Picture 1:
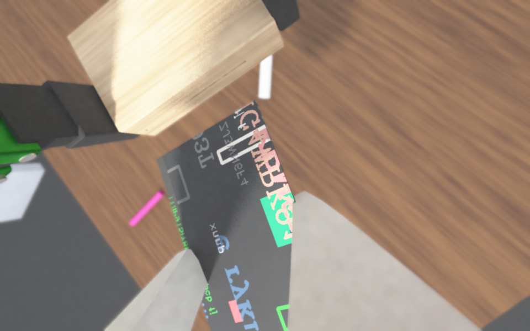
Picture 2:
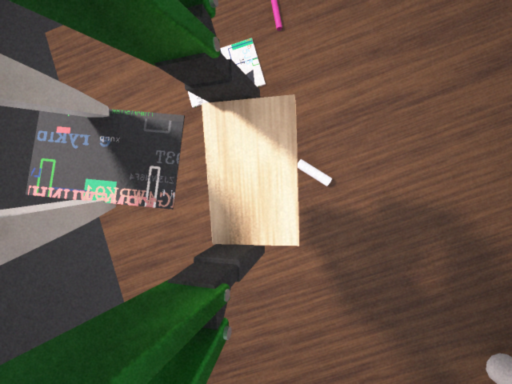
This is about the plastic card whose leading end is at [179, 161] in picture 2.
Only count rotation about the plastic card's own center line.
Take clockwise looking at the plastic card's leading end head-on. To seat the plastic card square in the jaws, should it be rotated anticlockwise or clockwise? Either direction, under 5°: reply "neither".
Anticlockwise

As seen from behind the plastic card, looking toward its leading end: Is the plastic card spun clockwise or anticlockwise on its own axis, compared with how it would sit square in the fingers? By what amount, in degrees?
Anticlockwise, 13°
